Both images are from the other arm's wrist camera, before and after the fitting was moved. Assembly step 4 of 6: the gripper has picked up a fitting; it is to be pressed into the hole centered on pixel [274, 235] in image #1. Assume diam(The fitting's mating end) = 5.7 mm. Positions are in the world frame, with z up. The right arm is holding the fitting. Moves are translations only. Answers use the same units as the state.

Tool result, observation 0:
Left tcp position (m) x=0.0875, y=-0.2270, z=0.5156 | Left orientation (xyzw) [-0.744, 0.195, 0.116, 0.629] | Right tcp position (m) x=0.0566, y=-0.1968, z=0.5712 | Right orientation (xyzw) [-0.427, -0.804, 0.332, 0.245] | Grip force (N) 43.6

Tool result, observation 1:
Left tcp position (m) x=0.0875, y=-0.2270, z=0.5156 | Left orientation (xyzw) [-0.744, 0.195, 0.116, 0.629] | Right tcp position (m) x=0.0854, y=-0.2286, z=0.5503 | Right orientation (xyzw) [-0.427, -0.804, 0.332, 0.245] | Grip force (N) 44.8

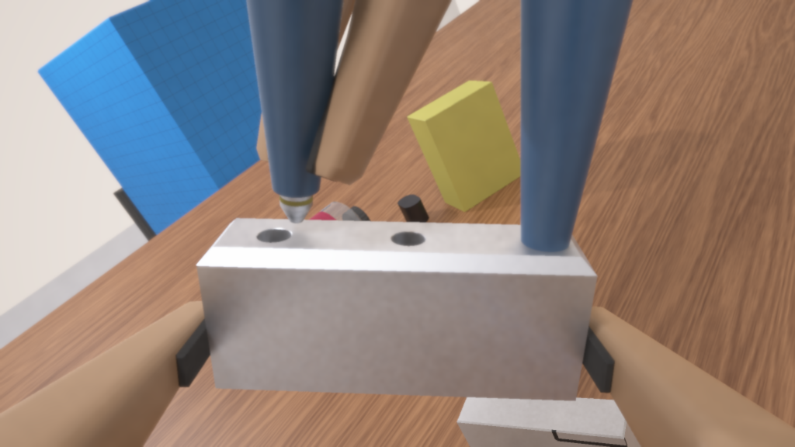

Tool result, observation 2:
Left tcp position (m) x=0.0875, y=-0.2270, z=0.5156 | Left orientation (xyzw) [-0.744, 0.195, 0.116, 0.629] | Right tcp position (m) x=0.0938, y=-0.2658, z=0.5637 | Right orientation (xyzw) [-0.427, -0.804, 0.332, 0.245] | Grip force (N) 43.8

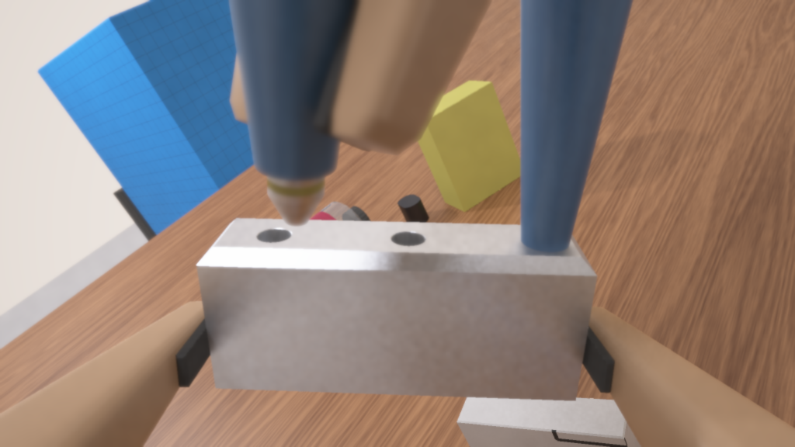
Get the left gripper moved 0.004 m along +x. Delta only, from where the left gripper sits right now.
x=0.0040, y=0.0000, z=0.0000
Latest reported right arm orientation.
[-0.427, -0.804, 0.332, 0.245]
